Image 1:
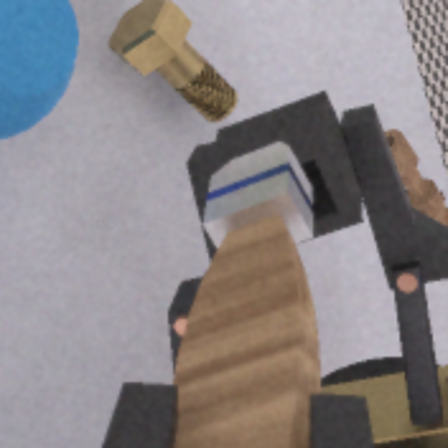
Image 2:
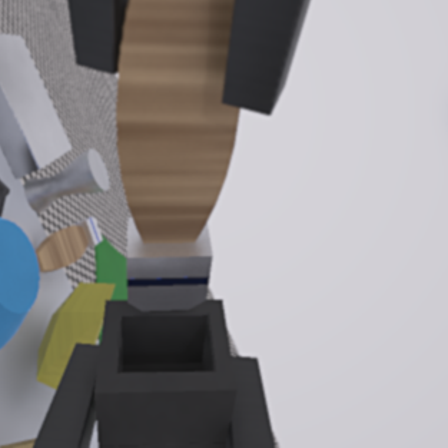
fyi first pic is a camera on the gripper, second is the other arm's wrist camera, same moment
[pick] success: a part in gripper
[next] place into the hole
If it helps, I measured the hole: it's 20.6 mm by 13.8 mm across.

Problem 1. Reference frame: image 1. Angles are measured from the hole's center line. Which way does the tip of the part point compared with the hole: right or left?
Left
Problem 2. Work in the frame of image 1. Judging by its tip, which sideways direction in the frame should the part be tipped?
Right
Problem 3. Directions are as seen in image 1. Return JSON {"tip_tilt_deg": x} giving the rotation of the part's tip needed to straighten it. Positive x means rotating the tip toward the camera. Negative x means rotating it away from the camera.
{"tip_tilt_deg": -4}
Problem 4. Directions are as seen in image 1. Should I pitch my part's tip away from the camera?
Yes.
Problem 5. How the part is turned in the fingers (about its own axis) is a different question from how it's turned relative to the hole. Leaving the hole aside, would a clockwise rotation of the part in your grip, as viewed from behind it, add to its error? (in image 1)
No
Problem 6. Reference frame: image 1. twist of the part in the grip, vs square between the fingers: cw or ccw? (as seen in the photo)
ccw
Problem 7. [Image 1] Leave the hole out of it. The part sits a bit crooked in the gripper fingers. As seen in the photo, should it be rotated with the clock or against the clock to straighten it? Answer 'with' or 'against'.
with
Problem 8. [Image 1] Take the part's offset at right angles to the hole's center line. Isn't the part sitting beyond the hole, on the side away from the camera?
No
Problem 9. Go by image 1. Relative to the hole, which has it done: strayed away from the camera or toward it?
toward
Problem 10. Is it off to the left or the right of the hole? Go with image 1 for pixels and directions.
left
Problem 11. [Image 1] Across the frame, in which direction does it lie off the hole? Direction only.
left
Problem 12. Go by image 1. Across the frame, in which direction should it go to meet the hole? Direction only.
right
